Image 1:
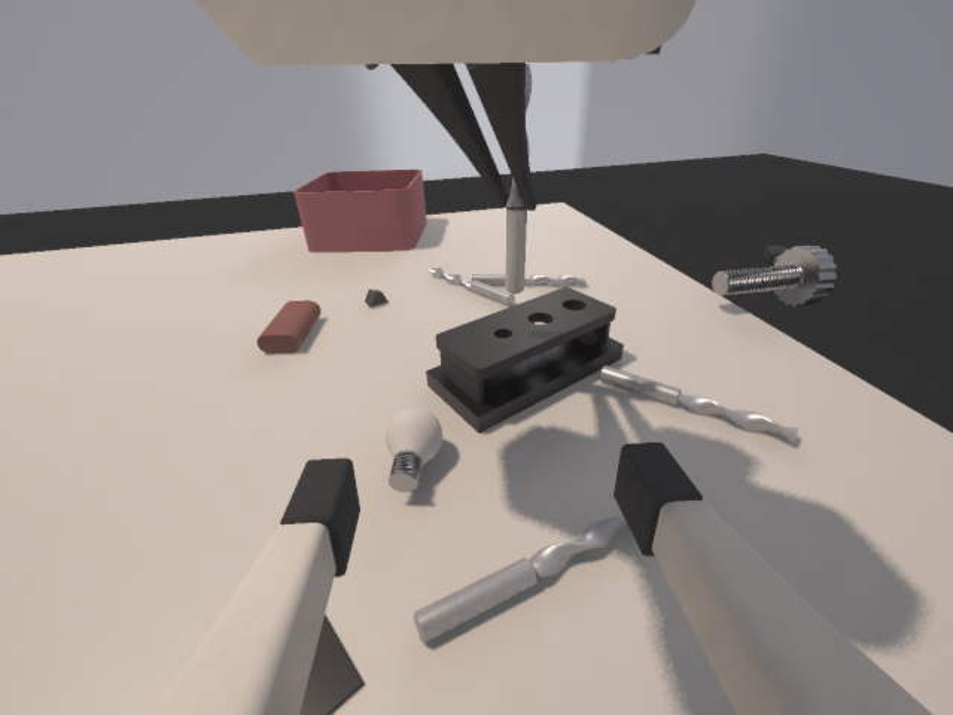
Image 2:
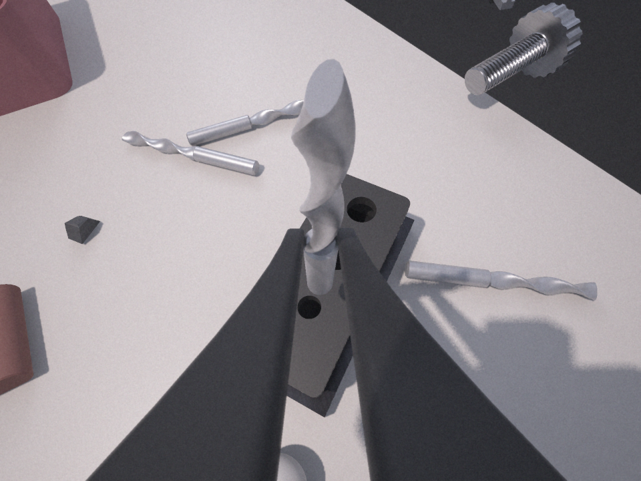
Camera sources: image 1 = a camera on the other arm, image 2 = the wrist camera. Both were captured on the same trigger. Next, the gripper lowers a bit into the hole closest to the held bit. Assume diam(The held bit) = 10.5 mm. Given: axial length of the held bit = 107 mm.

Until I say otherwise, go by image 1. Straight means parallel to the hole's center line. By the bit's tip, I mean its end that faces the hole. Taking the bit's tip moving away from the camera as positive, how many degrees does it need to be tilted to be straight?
-6°
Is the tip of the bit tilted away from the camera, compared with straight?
Yes
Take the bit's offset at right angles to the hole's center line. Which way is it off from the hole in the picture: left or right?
Right
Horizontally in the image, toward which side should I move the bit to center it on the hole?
The left.
